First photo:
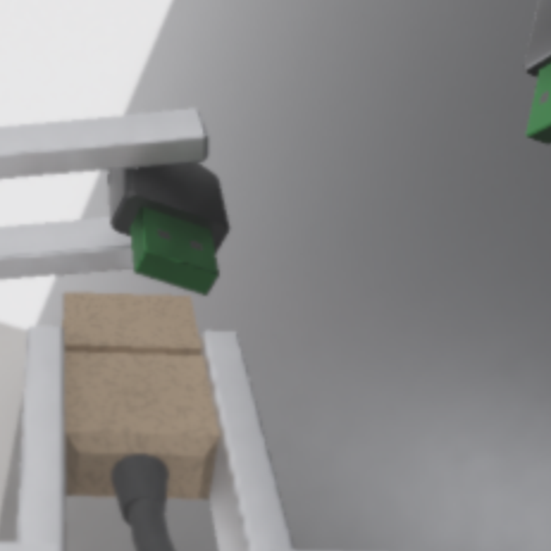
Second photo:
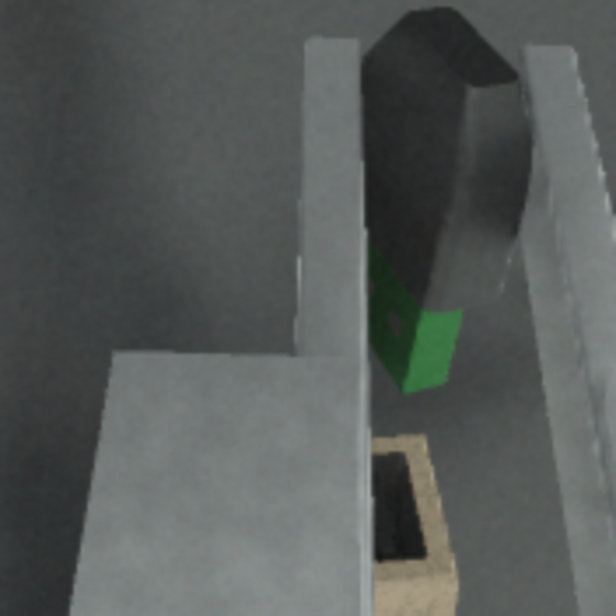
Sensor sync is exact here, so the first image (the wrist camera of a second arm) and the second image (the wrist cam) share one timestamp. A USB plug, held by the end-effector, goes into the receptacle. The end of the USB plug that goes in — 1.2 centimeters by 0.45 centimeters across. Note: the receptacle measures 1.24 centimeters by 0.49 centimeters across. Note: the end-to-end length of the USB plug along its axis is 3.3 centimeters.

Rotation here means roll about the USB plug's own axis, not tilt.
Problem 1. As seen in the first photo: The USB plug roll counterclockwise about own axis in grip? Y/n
No

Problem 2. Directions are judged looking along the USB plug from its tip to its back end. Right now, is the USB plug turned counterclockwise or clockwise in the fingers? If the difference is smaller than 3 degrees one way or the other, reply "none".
Clockwise

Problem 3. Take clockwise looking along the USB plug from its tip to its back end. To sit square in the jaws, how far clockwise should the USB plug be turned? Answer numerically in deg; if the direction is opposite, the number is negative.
-27

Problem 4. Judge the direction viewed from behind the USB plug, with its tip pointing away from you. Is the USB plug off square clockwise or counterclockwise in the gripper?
Counterclockwise
